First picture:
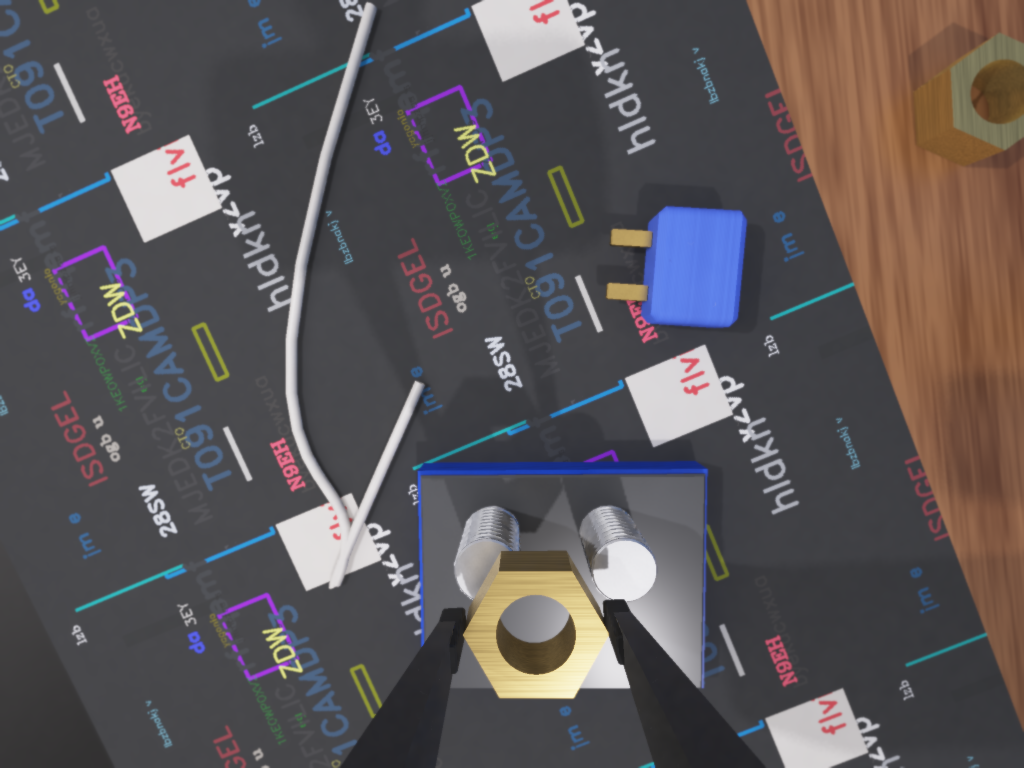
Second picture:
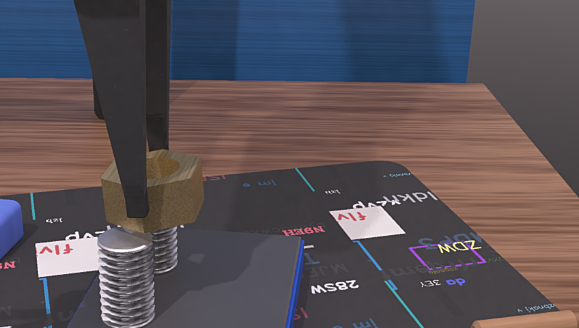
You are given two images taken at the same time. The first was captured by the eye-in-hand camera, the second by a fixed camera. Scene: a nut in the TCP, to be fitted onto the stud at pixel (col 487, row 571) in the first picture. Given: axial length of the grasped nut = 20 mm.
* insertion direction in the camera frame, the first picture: [0.01, -0.07, 1.00]
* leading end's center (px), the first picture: (534, 607)
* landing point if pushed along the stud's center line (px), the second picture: (156, 222)
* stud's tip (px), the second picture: (124, 237)
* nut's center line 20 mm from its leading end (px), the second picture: (151, 168)
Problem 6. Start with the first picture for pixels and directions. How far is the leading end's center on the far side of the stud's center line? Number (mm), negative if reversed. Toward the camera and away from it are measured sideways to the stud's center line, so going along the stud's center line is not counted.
9.3
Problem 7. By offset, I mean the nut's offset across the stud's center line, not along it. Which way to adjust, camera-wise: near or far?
Near.
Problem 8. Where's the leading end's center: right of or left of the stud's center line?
right
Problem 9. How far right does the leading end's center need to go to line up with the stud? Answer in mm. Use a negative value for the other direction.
-16.7
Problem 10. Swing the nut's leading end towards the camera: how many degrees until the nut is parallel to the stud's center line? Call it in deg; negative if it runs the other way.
4.1
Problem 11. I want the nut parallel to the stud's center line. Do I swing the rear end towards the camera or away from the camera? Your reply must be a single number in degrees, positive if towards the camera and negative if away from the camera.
-4.1
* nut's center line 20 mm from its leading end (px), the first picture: (535, 634)
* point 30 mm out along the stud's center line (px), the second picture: (121, 172)
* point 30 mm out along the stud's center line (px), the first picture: (481, 614)
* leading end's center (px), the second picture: (156, 211)
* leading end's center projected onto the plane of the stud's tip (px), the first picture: (533, 599)
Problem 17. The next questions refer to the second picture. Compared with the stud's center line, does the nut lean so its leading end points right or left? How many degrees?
right, 4.0°
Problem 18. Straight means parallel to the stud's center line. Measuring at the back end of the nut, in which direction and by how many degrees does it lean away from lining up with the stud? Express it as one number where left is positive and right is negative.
+4.0°
